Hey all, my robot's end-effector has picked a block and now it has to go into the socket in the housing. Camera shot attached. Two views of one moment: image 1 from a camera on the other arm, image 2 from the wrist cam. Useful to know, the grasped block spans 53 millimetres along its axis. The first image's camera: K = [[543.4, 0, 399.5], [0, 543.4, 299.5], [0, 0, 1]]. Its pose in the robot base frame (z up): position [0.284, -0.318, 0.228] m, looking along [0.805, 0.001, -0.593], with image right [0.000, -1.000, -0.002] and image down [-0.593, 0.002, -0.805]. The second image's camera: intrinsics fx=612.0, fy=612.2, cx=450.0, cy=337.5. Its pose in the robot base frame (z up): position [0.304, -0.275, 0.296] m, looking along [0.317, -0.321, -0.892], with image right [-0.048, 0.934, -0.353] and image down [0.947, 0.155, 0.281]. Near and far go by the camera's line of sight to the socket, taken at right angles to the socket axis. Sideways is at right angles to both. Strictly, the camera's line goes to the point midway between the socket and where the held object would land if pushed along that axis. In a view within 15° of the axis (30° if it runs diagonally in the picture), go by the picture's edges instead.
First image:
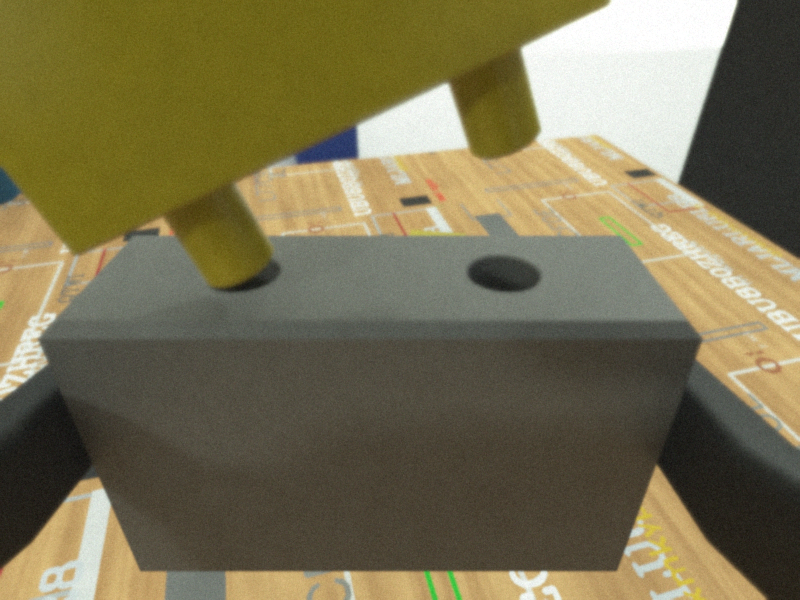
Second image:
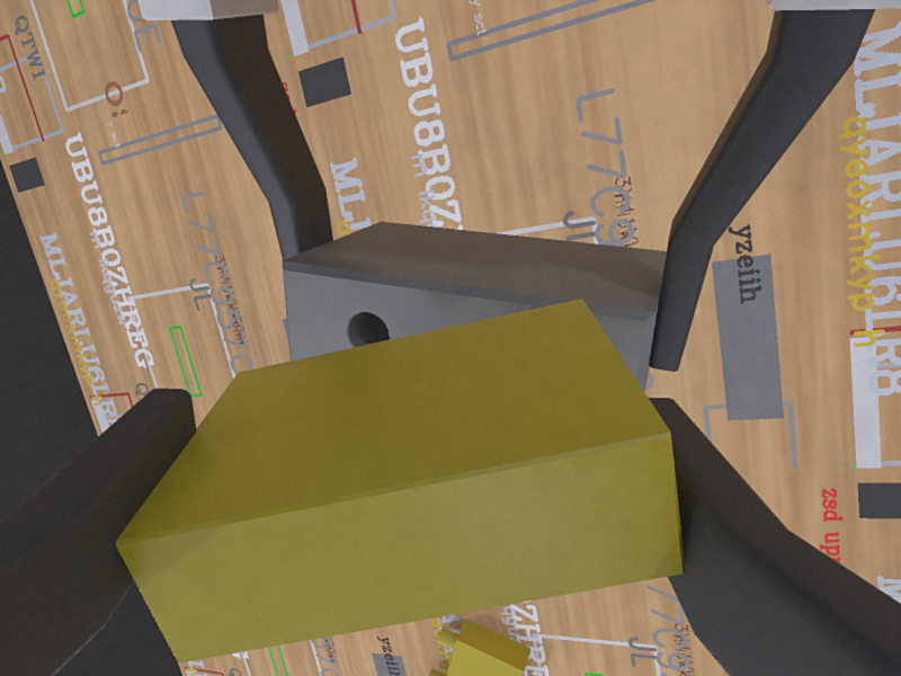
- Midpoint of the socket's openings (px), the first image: x=373, y=272
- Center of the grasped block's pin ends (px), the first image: x=375, y=206
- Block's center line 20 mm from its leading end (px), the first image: x=299, y=35
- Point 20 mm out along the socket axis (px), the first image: x=368, y=120
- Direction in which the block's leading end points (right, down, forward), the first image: [0.36, 0.78, 0.51]
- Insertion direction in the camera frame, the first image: [0.00, 0.84, 0.53]
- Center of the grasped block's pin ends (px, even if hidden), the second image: x=422, y=356
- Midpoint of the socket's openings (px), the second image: x=446, y=347
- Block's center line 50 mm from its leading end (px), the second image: x=405, y=540
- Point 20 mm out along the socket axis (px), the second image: x=403, y=389
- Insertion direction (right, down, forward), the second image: [0.36, -0.35, 0.87]
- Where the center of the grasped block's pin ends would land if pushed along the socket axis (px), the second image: x=443, y=336
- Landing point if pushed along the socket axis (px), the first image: x=377, y=281
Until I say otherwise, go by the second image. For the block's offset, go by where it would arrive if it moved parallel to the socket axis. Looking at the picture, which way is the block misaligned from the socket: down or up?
Up
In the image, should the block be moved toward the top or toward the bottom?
Bottom
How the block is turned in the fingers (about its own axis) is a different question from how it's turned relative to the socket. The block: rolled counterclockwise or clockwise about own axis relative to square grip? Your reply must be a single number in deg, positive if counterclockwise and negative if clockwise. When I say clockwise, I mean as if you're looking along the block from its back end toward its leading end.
14.1
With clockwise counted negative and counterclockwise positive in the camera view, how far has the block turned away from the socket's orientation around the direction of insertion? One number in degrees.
+14.1°
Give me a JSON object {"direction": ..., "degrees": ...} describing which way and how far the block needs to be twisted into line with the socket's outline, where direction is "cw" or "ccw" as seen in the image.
{"direction": "cw", "degrees": 14.1}
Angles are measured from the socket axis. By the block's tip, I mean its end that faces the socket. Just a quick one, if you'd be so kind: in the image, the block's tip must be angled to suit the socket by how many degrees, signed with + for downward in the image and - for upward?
+15.6°
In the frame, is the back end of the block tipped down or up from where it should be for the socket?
down
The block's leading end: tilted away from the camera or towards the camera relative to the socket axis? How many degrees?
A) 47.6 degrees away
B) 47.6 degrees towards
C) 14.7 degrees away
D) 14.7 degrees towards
C
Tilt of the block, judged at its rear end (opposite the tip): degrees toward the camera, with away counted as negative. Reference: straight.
14.7°
